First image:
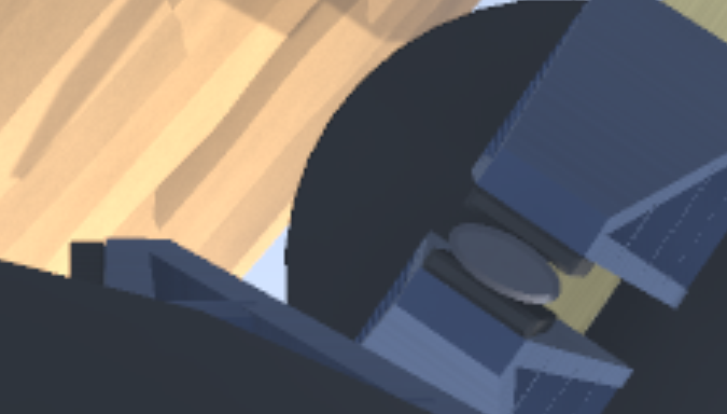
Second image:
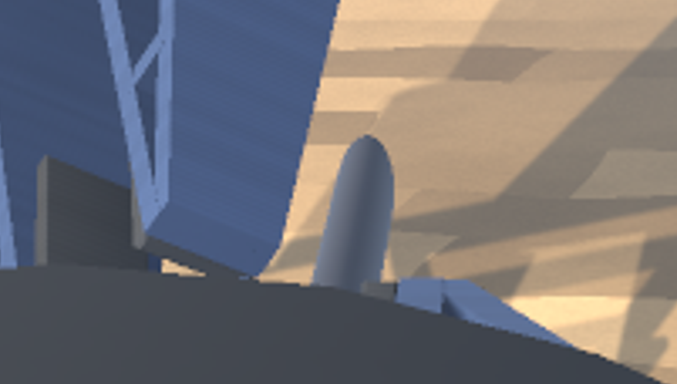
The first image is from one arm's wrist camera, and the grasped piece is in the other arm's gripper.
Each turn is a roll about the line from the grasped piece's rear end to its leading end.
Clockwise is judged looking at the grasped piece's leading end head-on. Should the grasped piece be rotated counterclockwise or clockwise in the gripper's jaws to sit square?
clockwise

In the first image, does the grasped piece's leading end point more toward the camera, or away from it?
toward
